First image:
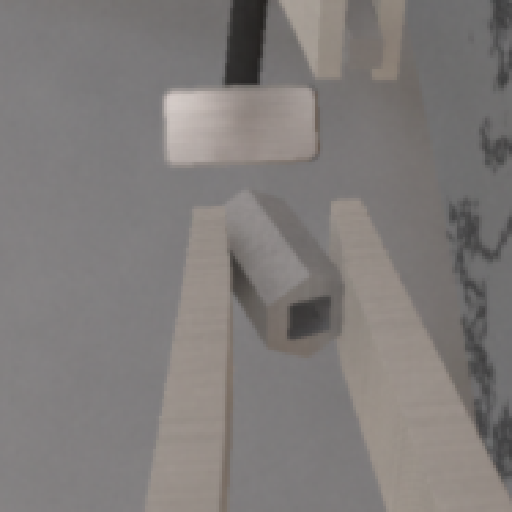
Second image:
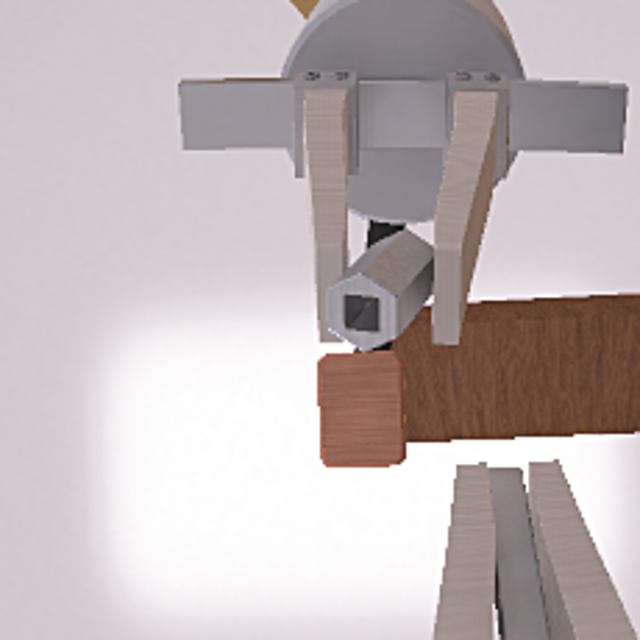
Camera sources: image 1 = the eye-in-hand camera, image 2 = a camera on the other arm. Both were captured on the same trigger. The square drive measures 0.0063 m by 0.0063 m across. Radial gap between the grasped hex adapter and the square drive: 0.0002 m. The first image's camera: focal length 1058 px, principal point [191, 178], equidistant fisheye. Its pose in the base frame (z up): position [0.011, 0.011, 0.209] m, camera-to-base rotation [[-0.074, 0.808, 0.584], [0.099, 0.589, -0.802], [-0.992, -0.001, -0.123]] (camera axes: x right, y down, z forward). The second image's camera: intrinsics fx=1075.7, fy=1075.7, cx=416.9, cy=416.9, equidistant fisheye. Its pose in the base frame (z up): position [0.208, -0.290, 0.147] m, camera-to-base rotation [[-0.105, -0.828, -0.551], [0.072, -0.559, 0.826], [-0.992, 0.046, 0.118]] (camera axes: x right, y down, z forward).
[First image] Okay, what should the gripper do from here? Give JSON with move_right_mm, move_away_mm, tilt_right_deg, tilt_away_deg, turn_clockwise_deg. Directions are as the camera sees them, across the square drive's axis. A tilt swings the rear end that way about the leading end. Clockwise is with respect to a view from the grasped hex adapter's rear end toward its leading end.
{"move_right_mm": 25.6, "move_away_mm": -12.3, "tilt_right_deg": -18, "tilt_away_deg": 3, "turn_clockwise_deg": 1}
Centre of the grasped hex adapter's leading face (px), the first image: [246, 226]
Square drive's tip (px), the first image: [366, 54]
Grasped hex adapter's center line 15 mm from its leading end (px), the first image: [280, 275]
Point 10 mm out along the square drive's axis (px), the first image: [374, 82]
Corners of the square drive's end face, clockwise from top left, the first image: [350, 38], [384, 38], [381, 69], [347, 69]
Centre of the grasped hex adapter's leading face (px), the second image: [362, 313]
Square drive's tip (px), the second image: [502, 482]
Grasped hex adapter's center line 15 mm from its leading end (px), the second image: [388, 284]
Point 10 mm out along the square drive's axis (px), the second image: [497, 447]
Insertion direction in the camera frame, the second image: [0.02, 0.55, -0.83]
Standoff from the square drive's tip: 28 mm
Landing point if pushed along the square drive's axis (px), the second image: [357, 398]
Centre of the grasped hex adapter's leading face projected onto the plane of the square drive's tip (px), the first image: [239, 134]
